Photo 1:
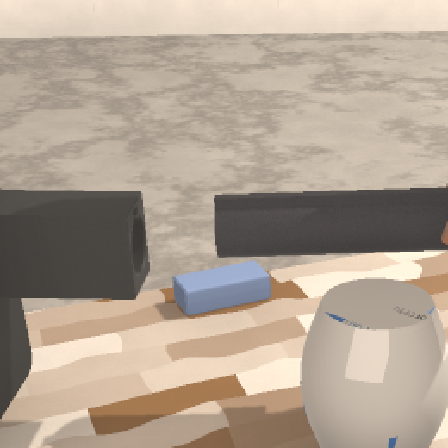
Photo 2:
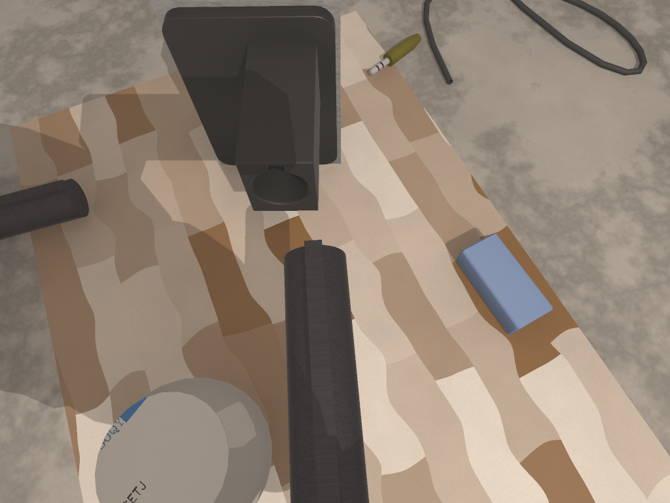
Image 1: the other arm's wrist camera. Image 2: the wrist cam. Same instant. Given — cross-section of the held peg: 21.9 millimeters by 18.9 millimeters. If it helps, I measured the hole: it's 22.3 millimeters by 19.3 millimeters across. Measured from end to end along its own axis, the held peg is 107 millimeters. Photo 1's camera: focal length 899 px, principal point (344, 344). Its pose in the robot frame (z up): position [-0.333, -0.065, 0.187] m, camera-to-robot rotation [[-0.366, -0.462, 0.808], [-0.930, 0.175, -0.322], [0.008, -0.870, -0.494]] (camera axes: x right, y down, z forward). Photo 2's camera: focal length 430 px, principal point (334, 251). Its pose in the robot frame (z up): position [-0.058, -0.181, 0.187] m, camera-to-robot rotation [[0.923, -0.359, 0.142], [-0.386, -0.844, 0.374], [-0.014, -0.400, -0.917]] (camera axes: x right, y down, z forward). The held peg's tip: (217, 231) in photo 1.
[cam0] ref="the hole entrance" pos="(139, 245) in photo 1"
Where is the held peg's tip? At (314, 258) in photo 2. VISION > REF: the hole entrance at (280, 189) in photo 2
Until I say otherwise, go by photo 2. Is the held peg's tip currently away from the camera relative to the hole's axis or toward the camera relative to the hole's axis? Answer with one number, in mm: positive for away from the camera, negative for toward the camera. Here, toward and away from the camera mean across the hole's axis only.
-2.0
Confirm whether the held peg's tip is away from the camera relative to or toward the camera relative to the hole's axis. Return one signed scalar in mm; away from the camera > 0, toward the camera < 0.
-2.0
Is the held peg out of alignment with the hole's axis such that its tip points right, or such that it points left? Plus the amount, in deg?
left, 4°
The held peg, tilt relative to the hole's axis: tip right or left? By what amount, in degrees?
left, 4°
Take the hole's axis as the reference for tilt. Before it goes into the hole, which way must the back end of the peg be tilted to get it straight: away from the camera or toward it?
The back end must be tilted 2° away from the camera.
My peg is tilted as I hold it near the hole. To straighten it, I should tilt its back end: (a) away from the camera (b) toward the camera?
a
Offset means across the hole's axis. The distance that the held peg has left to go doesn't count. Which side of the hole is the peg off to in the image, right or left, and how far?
Right, 11.7 mm
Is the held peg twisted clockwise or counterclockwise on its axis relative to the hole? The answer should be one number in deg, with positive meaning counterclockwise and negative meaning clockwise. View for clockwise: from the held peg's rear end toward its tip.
-1
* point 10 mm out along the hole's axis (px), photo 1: (168, 245)
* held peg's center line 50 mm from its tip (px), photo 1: (360, 226)
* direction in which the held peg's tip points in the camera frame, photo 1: [-1.00, 0.04, -0.04]
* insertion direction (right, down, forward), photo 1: [-1.00, -0.02, 0.01]
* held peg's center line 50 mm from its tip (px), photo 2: (325, 437)
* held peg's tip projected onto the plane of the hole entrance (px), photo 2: (316, 188)
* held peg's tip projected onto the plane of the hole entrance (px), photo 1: (146, 230)
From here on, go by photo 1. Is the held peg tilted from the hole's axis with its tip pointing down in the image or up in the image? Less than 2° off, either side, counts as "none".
down
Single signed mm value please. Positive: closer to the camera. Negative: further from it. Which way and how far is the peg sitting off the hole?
-10.6
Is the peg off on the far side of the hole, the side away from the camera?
Yes
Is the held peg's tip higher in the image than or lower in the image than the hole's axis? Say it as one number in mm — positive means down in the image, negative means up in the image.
-5.2
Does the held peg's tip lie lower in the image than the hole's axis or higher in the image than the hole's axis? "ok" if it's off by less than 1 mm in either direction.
higher
